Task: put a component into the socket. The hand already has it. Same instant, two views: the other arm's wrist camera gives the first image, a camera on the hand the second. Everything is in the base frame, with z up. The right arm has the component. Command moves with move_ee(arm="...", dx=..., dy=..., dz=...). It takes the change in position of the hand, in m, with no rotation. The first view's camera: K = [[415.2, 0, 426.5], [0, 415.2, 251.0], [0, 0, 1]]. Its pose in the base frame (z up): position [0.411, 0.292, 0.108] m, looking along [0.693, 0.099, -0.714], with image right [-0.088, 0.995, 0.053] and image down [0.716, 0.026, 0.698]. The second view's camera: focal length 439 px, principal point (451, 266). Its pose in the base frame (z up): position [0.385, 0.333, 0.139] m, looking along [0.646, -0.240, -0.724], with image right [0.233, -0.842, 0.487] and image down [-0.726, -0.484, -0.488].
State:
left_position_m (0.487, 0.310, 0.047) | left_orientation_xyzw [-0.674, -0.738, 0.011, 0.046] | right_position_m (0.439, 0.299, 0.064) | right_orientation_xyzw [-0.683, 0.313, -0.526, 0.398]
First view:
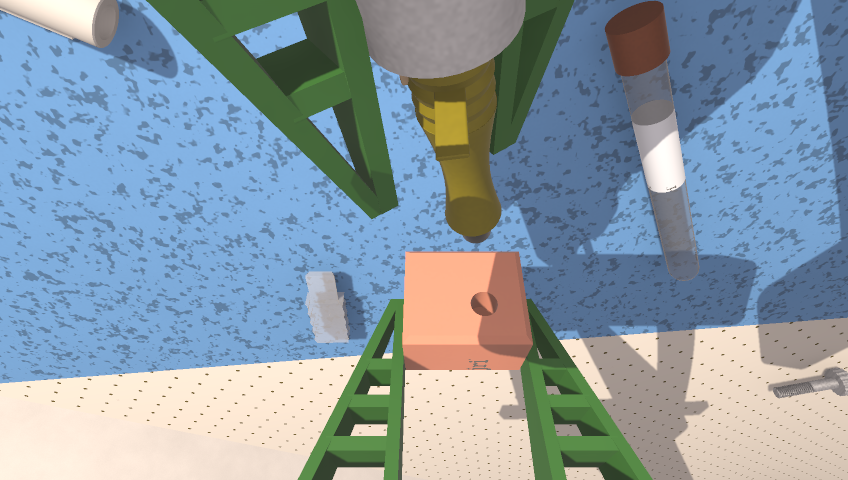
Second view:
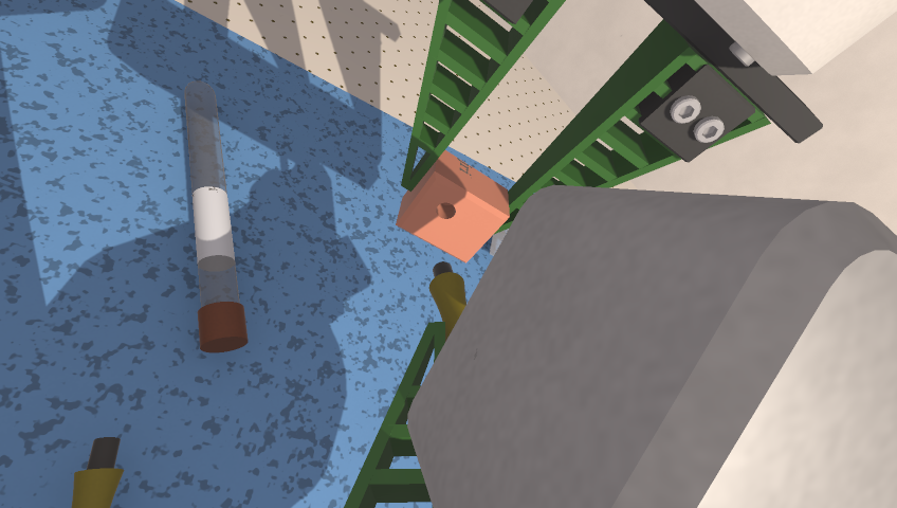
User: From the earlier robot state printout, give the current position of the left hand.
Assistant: (0.487, 0.310, 0.047)

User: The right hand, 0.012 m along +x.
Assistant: move_ee(arm="right", dx=0.012, dy=0.000, dz=0.000)
